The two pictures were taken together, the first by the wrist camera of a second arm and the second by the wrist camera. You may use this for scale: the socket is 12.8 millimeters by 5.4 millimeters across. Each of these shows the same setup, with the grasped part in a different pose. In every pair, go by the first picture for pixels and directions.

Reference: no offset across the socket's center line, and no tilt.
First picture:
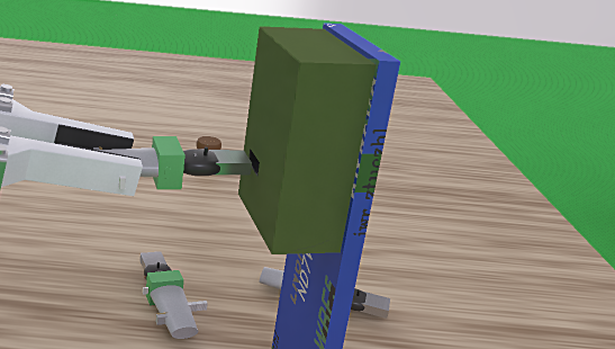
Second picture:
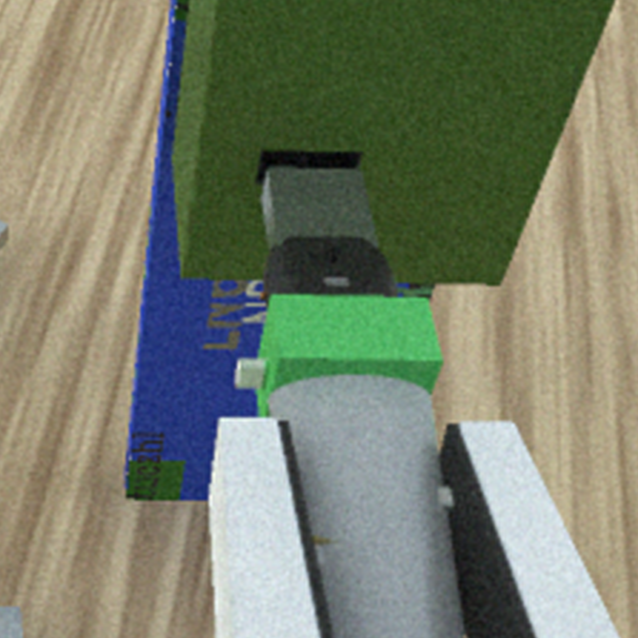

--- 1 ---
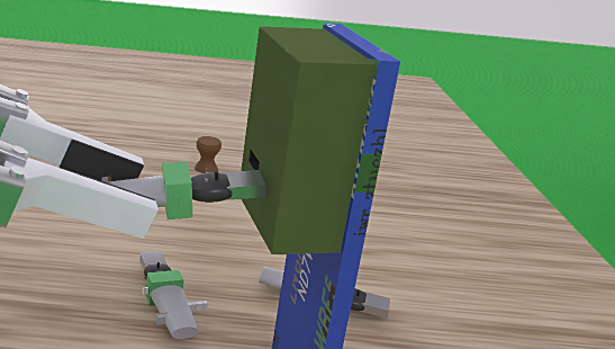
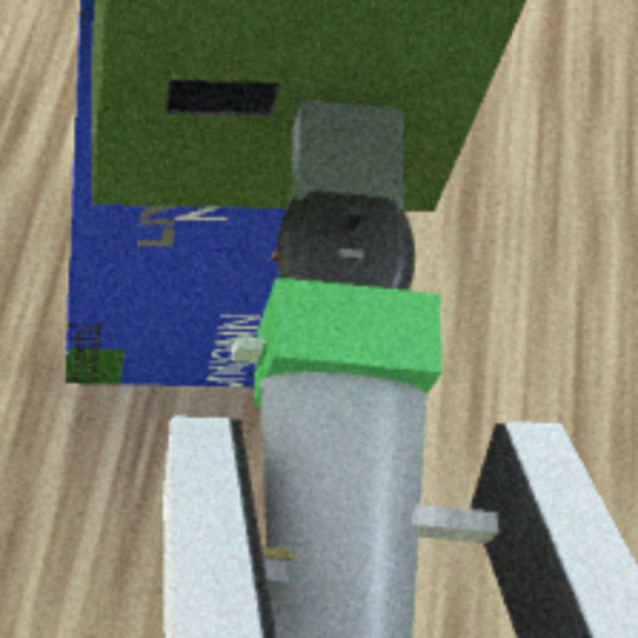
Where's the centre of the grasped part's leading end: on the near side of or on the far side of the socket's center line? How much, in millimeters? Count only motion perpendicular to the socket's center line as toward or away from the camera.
near side, 13.4 mm
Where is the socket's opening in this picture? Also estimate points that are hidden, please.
(253, 162)
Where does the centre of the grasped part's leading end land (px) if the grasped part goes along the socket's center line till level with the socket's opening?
(264, 183)
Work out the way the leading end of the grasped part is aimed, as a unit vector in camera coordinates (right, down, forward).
[0.99, -0.07, 0.08]

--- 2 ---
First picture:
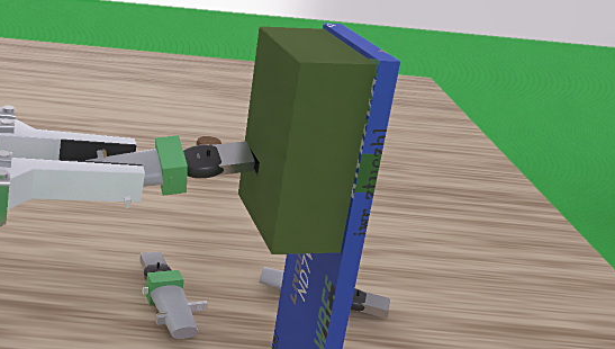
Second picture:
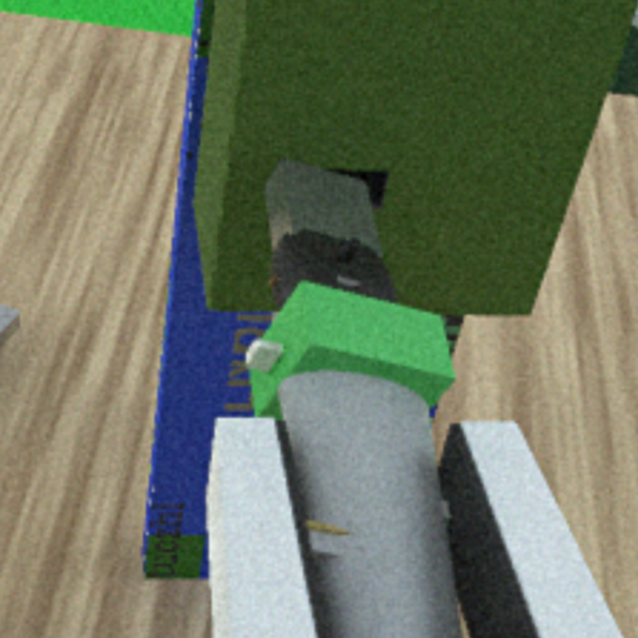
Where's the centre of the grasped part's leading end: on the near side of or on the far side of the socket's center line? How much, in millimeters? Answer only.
far side, 2.3 mm
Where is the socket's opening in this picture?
(253, 162)
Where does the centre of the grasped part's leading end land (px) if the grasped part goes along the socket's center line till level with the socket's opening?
(252, 155)
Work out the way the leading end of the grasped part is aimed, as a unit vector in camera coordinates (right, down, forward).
[0.98, -0.10, 0.16]

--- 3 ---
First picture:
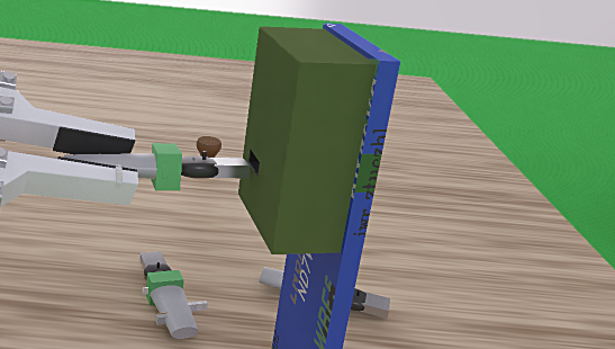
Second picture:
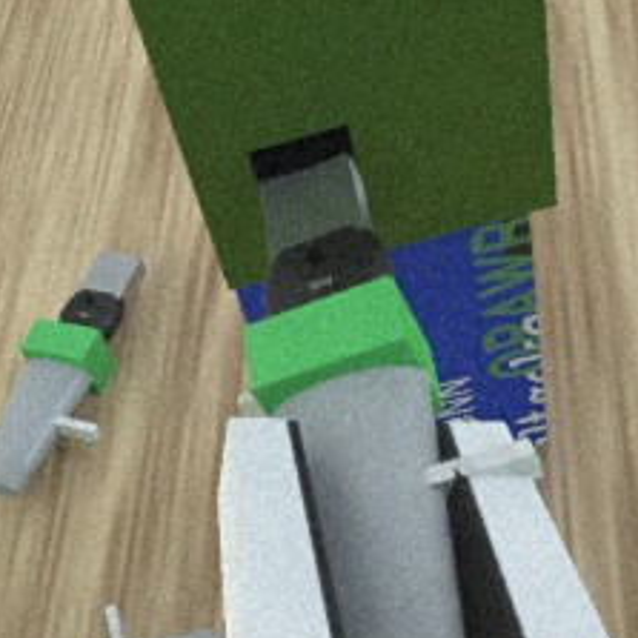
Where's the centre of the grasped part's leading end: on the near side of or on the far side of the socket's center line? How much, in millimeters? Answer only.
far side, 1.0 mm
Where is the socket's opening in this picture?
(253, 162)
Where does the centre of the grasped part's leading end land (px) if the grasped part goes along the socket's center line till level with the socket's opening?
(253, 168)
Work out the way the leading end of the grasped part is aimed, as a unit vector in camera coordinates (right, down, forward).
[0.99, 0.03, 0.16]

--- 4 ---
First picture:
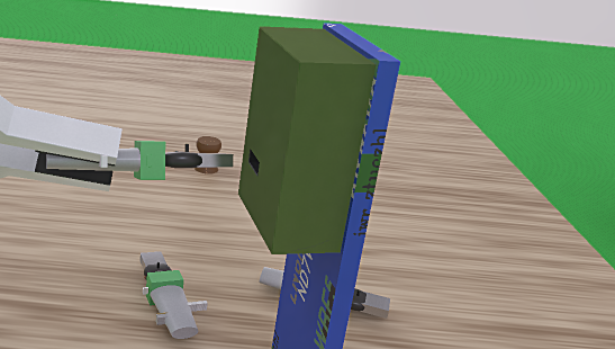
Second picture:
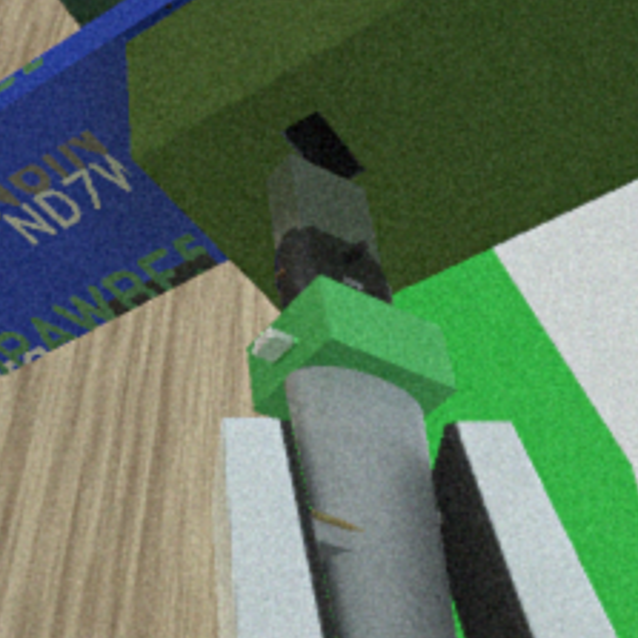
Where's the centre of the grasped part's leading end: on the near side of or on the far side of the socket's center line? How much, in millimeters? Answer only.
far side, 3.4 mm
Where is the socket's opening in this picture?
(253, 162)
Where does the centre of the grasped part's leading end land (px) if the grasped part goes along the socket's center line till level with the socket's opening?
(251, 159)
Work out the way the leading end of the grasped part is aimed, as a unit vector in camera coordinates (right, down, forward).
[0.98, 0.01, 0.20]

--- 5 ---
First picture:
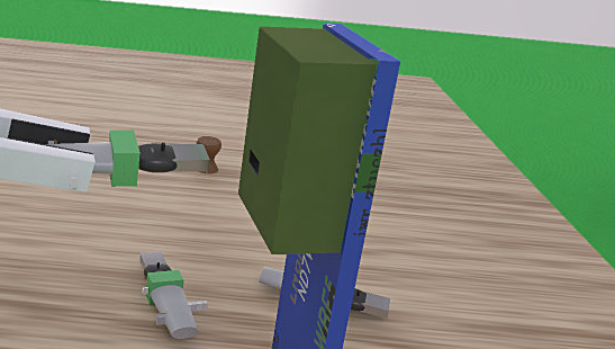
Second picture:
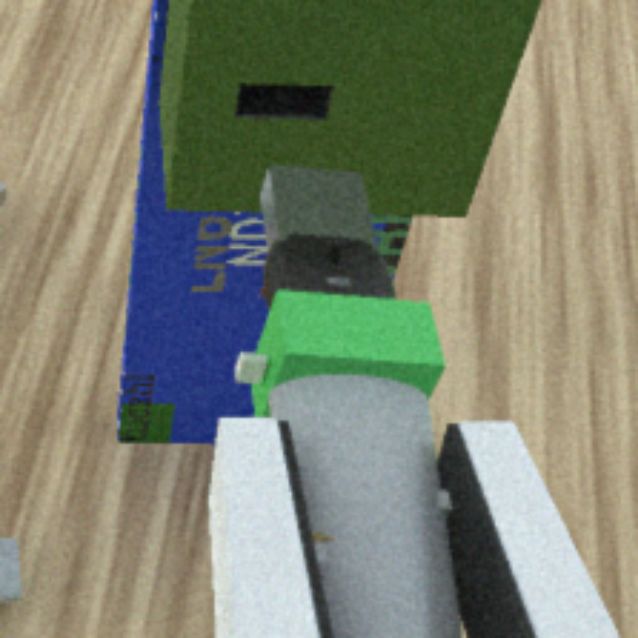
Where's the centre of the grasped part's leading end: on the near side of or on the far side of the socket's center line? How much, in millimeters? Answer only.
near side, 1.9 mm
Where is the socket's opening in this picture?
(253, 162)
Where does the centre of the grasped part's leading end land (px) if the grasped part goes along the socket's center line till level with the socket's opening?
(255, 157)
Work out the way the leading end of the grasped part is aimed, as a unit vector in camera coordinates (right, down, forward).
[0.98, 0.01, 0.21]
